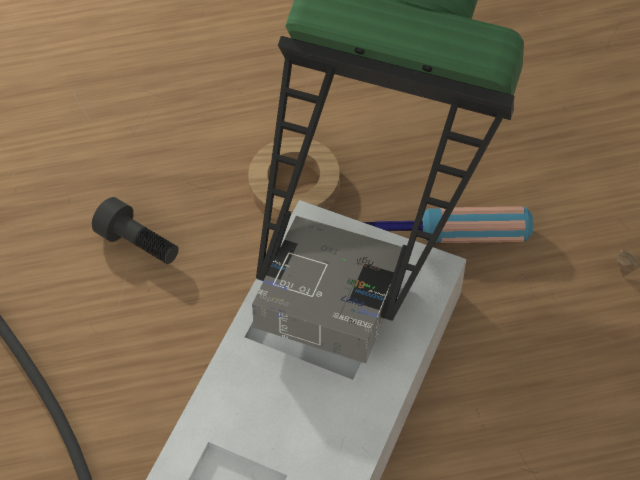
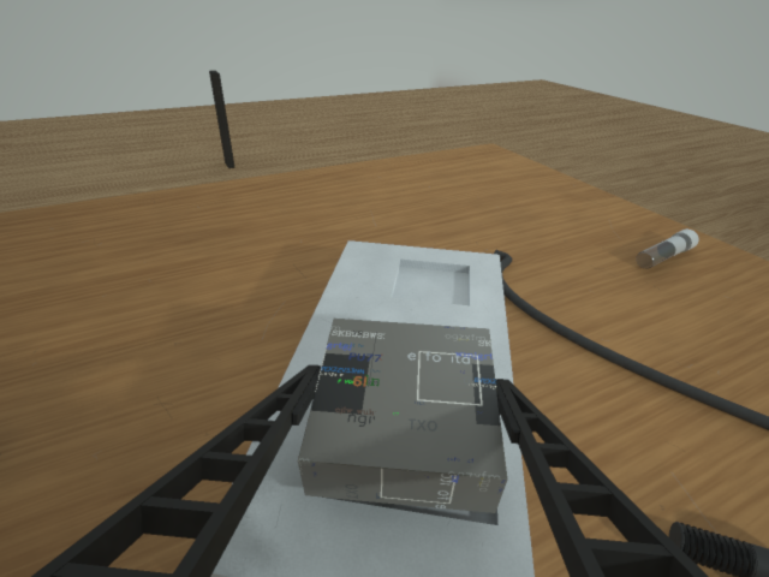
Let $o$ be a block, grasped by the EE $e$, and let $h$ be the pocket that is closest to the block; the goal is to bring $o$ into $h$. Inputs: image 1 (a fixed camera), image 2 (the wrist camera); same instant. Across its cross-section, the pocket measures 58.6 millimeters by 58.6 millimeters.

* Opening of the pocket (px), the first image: (322, 309)
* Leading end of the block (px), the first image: (329, 299)
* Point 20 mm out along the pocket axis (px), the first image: (321, 290)
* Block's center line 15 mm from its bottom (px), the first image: (330, 281)
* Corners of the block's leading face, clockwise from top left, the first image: (296, 240), (402, 272), (366, 363), (253, 328)
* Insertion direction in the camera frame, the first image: [0.03, 0.53, 0.85]
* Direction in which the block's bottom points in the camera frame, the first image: [-0.01, 0.62, 0.79]
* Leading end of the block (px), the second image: (404, 422)
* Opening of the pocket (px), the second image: (412, 434)
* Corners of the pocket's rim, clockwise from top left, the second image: (351, 369), (491, 386), (498, 525), (312, 495)
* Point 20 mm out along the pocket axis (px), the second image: (415, 396)
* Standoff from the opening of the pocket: 8.8 mm
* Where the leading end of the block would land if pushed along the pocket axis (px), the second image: (403, 438)
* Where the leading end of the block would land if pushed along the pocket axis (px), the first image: (330, 308)
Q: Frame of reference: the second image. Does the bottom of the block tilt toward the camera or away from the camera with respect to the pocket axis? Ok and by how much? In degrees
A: 6° away
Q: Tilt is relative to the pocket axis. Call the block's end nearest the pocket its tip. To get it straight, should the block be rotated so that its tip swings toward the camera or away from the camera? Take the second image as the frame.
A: Toward the camera
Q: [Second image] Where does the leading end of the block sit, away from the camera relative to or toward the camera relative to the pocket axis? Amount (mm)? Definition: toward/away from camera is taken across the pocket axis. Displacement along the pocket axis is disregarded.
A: 2.3 mm toward
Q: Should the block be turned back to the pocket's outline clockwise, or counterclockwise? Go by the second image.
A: clockwise
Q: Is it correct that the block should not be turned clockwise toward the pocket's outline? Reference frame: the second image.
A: No
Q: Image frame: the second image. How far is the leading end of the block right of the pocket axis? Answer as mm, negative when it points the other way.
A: -3.3
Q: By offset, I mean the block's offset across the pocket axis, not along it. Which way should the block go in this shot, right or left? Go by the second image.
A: It should go right.
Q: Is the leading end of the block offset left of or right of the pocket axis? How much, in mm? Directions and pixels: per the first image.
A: 4.0 mm right
